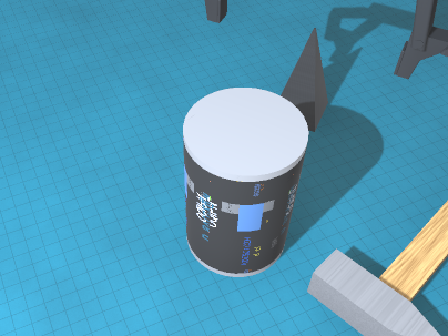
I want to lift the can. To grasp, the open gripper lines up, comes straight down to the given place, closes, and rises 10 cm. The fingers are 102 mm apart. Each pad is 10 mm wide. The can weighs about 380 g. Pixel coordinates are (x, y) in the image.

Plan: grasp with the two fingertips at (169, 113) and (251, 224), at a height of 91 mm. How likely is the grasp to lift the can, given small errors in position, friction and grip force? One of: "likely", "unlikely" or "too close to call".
too close to call
